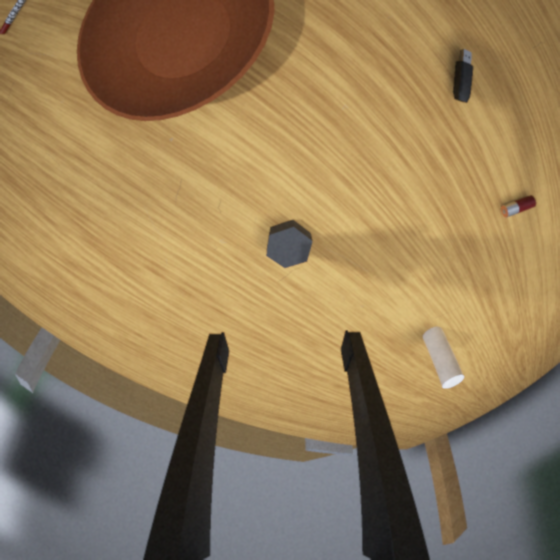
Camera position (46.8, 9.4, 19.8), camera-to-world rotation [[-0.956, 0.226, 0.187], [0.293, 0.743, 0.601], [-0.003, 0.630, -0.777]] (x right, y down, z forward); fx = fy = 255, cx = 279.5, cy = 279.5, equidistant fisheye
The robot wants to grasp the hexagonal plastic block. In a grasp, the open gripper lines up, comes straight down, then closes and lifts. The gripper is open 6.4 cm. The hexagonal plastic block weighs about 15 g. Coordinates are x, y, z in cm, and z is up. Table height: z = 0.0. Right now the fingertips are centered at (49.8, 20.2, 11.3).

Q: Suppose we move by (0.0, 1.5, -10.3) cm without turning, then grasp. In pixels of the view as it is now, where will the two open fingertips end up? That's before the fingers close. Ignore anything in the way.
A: (252, 258) and (324, 257)

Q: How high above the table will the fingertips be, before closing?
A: 1.0 cm

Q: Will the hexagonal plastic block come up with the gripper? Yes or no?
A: Yes

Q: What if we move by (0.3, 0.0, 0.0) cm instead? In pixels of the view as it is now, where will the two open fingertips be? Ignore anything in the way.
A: (222, 342) and (337, 341)
